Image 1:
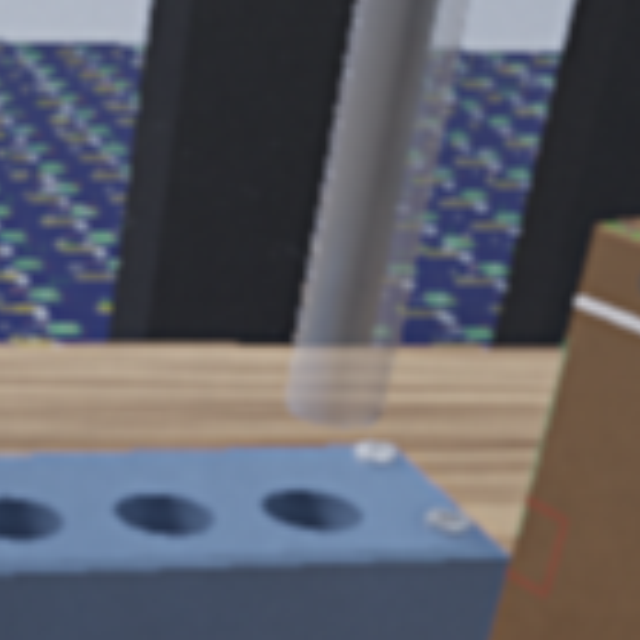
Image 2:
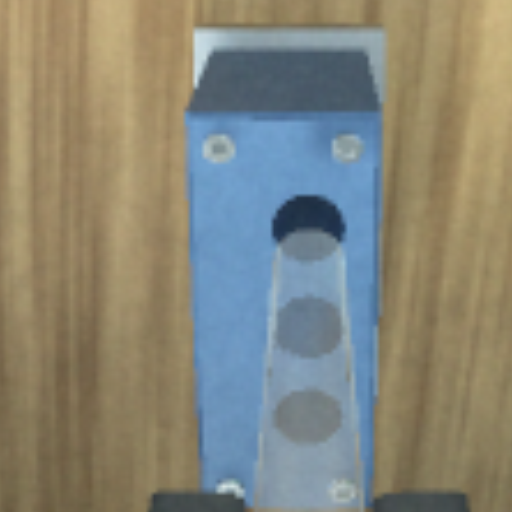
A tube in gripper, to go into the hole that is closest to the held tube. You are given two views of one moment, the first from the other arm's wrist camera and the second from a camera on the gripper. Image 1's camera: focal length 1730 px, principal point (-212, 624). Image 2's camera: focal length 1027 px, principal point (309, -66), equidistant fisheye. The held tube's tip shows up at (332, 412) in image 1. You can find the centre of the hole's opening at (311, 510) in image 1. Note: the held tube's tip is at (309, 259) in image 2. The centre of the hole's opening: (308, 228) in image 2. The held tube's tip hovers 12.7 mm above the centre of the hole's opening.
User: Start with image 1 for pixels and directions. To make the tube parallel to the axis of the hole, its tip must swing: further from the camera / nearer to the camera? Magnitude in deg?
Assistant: 0.0 deg
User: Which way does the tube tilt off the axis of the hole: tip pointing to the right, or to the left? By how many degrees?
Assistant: 0.0 deg
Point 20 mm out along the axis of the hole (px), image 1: (342, 352)
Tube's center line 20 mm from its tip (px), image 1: (365, 244)
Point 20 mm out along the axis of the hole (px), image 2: (308, 281)
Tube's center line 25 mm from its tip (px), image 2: (309, 337)
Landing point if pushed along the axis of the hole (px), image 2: (309, 228)
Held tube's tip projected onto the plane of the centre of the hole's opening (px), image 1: (313, 510)
